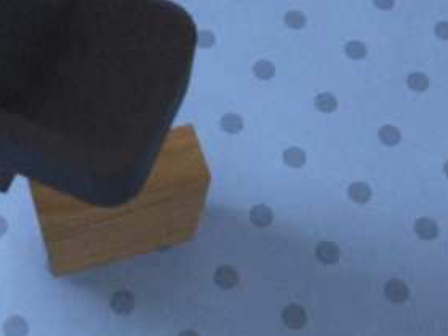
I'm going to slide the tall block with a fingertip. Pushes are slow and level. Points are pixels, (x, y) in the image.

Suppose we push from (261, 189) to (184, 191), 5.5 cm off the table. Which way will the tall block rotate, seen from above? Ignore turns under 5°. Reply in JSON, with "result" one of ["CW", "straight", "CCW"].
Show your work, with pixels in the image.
In the image, it goes mostly left.
The center of mass is at (117, 206). Projected to the push's height, it's at (117, 193).
The push's line passes through the center of mass.
Pushing left, through the center of mass, slides it with almost no turn.
Answer: {"result": "straight"}
